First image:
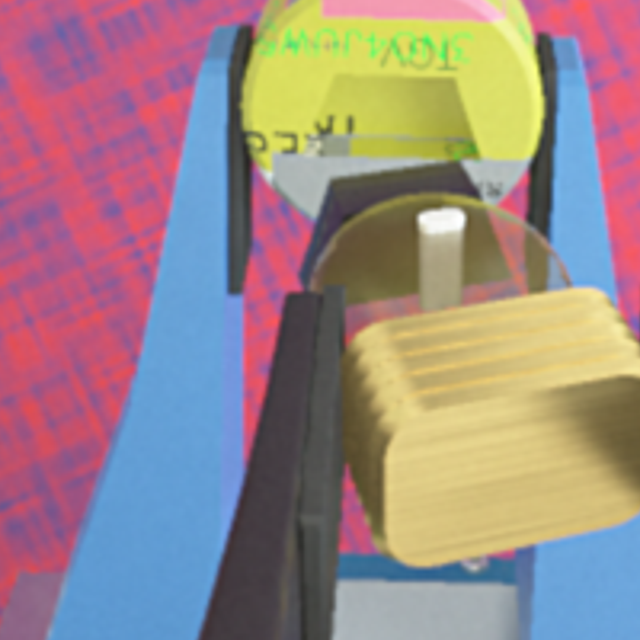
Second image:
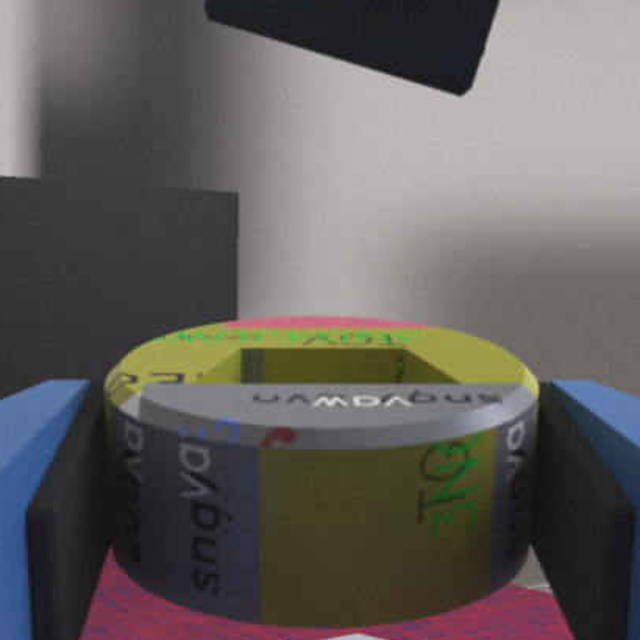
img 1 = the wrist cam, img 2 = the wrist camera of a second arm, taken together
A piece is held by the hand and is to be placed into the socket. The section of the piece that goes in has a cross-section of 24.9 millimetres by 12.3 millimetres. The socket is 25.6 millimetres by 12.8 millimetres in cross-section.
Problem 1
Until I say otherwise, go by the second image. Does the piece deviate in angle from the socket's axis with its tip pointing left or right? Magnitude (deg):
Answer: Left, 16°
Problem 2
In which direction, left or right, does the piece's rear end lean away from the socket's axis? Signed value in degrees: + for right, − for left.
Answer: 16
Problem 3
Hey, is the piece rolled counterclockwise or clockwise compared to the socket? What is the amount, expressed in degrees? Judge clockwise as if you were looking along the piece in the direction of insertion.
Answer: Counterclockwise, 2°
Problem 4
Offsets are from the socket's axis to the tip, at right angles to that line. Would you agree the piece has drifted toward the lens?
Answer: No
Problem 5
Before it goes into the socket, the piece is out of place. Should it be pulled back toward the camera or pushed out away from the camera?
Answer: Pulled back
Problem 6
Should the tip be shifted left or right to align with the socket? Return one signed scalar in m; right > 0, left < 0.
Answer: 0.000
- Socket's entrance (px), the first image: (393, 117)
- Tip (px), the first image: (393, 211)
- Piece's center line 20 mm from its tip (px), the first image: (440, 302)
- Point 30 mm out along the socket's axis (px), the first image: (389, 229)
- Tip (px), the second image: (331, 54)
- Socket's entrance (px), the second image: (324, 365)
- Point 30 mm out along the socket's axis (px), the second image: (327, 50)
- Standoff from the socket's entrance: 0.030 m
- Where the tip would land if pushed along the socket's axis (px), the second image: (329, 359)
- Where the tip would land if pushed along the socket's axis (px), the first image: (397, 102)
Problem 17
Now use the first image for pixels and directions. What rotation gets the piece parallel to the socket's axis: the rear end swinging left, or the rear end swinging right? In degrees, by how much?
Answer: Left, 16°
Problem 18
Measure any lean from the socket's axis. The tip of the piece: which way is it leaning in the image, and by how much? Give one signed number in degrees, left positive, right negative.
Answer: 16°
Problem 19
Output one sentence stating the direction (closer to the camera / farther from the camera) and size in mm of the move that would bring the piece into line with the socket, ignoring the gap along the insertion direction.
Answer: Move it 2 mm farther from the camera.
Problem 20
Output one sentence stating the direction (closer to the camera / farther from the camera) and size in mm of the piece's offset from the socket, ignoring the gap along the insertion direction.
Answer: The piece is 2 mm closer to the camera.
